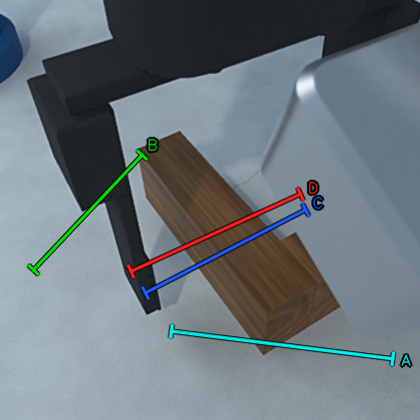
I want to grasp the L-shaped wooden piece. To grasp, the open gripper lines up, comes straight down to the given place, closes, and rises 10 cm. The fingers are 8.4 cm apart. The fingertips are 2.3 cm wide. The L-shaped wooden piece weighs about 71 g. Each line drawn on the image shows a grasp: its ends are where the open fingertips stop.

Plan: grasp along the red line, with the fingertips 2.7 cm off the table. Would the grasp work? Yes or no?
Yes
